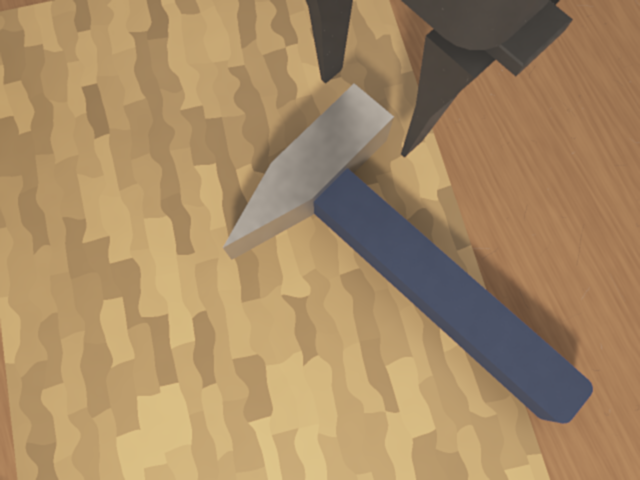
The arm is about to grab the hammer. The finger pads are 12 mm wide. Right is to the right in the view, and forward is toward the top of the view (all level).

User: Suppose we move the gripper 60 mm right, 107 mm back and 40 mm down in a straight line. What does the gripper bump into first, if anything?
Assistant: The hammer
